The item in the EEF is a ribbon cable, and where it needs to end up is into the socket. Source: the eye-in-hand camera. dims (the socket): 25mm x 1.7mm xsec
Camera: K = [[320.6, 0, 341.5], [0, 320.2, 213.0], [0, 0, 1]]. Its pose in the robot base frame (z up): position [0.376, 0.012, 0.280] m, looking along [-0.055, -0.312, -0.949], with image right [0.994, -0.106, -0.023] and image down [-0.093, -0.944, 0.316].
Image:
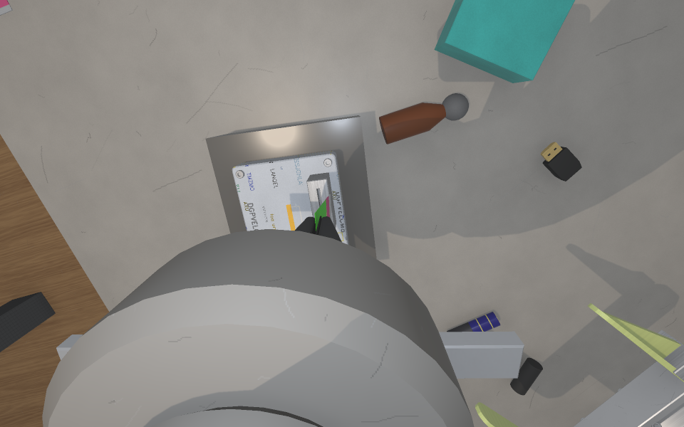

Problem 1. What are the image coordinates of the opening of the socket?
(321, 207)
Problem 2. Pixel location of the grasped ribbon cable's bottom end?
(330, 213)
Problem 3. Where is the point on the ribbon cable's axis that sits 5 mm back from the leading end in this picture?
(328, 216)
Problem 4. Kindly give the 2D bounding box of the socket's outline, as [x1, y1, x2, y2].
[316, 188, 325, 225]
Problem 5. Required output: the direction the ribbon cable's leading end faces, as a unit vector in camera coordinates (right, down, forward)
[0.21, -0.36, 0.91]
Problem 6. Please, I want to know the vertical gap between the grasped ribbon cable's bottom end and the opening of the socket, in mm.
12.9 mm
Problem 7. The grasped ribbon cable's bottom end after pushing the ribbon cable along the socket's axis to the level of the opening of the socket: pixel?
(332, 206)
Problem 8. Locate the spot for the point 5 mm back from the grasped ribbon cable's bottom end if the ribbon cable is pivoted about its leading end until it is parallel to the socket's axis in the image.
(330, 215)
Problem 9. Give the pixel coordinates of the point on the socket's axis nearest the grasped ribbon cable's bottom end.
(319, 214)
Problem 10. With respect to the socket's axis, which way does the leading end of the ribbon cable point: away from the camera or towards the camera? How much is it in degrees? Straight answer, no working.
towards, 5°
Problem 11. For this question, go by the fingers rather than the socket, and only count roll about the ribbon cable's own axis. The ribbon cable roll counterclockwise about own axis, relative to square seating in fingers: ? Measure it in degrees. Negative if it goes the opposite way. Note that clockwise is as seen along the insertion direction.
0
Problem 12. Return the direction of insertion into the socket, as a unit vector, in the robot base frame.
[0.00, 0.00, -1.00]
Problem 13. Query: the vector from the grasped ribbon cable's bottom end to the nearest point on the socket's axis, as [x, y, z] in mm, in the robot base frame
[-7.0, 0.2, 0.0]
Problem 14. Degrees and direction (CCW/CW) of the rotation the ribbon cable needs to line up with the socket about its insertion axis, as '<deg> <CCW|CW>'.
6 CCW
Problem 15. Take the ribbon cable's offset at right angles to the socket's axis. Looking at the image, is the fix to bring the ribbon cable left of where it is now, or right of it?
The fix is to bring it left.
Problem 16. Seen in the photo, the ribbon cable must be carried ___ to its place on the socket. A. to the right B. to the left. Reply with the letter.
B
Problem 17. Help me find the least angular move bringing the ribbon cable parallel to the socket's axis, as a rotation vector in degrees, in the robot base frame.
[-2, 11, 0]
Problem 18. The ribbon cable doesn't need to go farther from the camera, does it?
Yes, it does.
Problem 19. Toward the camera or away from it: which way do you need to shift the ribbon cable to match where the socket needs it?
Away
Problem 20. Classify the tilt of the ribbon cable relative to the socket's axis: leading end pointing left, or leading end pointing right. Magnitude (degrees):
right, 10°
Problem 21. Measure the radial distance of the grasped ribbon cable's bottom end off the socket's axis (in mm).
7.0 mm
